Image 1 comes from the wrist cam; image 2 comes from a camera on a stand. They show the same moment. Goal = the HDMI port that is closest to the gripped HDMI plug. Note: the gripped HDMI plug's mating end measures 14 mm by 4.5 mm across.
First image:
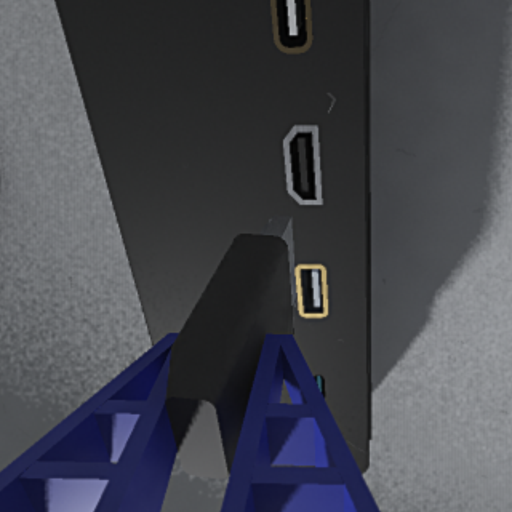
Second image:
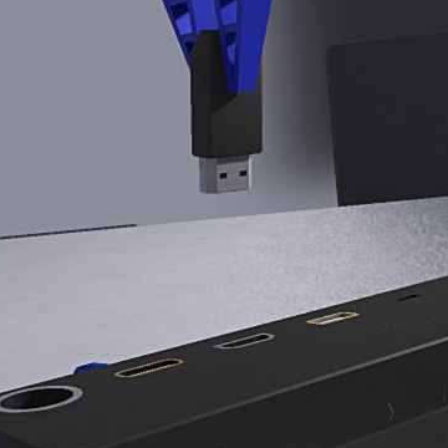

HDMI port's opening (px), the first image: (302, 166)
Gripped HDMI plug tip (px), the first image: (280, 255)
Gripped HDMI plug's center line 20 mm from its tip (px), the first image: (245, 333)
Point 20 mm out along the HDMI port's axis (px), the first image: (293, 210)
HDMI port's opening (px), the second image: (247, 341)
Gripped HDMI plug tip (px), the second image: (228, 190)
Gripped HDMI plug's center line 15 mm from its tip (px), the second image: (227, 130)
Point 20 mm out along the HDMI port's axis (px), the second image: (239, 263)
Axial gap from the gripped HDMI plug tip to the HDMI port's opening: 38.7 mm
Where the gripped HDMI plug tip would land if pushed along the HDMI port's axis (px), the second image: (243, 342)
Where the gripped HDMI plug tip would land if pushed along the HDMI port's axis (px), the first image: (301, 160)
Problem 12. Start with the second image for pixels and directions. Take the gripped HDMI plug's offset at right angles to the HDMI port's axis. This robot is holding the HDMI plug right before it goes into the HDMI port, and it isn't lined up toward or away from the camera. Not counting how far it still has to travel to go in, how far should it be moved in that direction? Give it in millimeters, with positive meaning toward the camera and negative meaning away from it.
-0.9 mm
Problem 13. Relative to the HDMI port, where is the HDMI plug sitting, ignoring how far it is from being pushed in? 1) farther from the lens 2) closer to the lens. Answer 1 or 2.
2
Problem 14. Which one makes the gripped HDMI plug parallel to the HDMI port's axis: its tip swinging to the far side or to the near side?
Near side
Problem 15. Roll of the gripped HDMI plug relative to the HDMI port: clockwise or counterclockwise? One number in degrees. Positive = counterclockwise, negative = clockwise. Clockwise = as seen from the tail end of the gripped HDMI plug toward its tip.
-2
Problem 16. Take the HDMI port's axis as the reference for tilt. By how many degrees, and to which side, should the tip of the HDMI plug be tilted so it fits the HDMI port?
5° to the right
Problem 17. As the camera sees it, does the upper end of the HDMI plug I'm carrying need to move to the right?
No
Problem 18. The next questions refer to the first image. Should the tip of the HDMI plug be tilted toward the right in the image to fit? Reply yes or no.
no
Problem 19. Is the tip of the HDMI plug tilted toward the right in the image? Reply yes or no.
yes
